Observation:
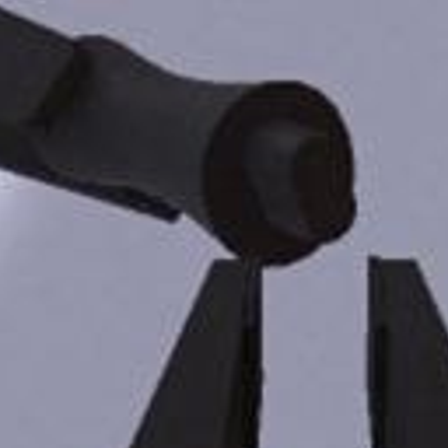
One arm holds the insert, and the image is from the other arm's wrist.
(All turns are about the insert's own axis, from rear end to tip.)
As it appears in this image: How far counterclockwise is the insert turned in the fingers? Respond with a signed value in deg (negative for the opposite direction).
-30

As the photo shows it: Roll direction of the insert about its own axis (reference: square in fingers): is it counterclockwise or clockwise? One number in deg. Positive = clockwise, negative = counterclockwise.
30

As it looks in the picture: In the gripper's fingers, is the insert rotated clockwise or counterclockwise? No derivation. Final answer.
Clockwise

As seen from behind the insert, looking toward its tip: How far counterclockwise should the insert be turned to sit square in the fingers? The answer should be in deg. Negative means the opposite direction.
-30
